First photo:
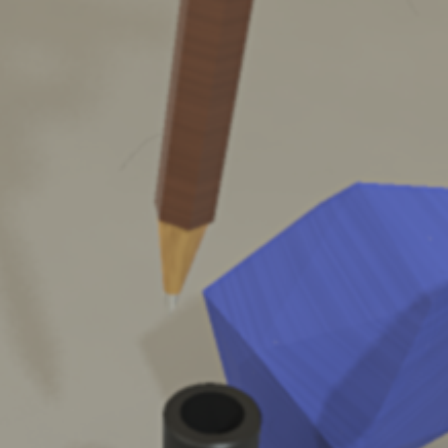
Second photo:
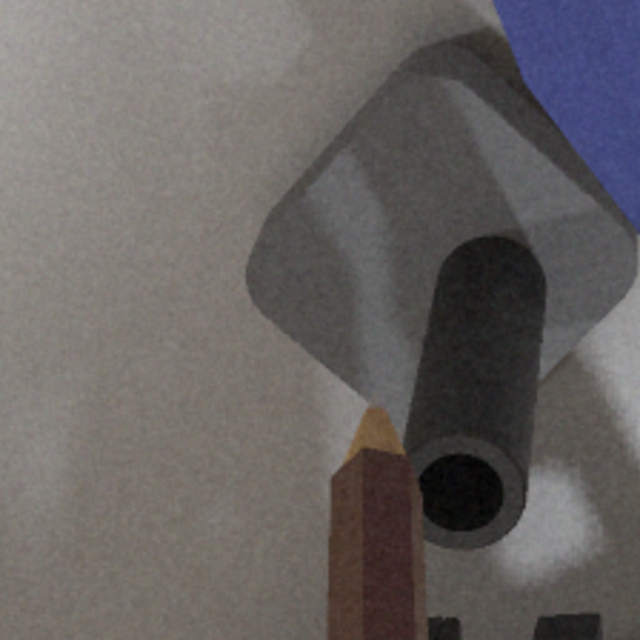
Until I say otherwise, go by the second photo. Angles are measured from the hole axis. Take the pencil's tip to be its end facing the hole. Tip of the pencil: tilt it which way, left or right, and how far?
6° to the right

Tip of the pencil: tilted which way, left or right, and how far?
6° to the left

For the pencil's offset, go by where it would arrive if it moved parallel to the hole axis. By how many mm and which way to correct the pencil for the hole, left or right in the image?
10.0 mm right

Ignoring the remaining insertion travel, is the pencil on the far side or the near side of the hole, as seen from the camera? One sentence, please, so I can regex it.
It is on the near side.

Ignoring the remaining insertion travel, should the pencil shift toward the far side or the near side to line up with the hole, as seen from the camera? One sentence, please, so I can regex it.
It should shift toward the far side.

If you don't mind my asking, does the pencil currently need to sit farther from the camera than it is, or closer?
farther
